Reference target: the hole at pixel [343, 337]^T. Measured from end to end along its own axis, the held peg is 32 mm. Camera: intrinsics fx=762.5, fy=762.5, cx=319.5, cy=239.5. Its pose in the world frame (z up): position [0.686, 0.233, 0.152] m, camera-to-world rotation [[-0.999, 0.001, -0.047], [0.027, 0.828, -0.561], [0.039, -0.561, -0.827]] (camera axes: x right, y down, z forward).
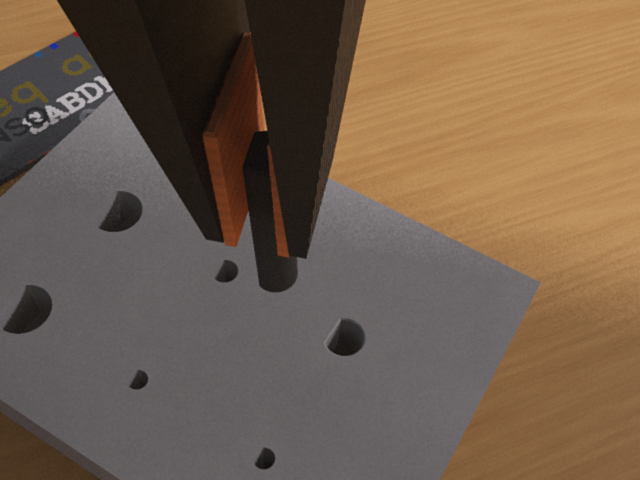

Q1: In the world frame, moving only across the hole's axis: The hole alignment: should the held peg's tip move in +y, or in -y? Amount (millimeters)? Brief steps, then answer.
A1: Move right ≈ 12.9 mm, along [-1.00, 0.08, 0.00]
Move away from the camera ≈ 5.7 mm, along [-0.08, -1.00, 0.00]
y: 12.9 × 0.08 + 5.7 × -1.0 = -4.7 mm
Answer: -y, 4.7 mm

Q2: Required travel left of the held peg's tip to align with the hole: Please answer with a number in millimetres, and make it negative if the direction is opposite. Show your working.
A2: Lower end at (276, 274), hole at (343, 337)
Gap along the axis ≈ 31.9 mm
Pushed straight in, it lands at (277, 358)
Its miss has a component of 64.8 px left
Scale that way ≈ 5.01 px/mm
Offset = 64.8 / 5.01 = 12.9 mm
Answer: -12.9

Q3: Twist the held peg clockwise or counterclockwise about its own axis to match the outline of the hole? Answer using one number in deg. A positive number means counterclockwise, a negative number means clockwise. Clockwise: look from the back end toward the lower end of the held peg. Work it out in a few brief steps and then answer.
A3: Across its lower end, its midline runs from (259, 270) to (292, 277)
Matched to the hole, that would run from (261, 266) to (290, 282)
So it's rolled about 19° counterclockwise
Answer: -19

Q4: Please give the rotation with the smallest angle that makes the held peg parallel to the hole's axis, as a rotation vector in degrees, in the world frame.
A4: [3, -2, 0]

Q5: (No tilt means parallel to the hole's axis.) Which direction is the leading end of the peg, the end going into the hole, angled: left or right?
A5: right

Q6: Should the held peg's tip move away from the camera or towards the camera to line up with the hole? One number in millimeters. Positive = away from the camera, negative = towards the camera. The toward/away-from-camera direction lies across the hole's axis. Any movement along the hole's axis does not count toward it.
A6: 5.7

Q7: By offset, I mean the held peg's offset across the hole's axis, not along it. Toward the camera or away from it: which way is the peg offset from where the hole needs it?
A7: Toward

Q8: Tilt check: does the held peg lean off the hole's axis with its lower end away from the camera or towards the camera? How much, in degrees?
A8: away, 3 degrees

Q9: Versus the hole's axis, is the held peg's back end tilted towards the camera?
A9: yes

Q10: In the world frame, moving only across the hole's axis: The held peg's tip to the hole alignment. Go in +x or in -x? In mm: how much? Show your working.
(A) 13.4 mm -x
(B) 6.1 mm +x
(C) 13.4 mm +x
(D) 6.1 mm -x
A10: Move right ≈ 12.9 mm, along [-1.00, 0.08, 0.00]
Move away from the camera ≈ 5.7 mm, along [-0.08, -1.00, 0.00]
x: 12.9 × -1.0 + 5.7 × -0.08 = -13.4 mm
Answer: A

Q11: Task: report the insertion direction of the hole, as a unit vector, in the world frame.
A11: [0.00, 0.00, -1.00]

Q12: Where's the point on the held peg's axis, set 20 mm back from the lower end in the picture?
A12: (269, 205)

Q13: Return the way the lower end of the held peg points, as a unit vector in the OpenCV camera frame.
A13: [0.00, 0.52, 0.85]

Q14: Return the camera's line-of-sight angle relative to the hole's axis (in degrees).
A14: 27 degrees

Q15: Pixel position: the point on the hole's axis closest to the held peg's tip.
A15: (356, 250)
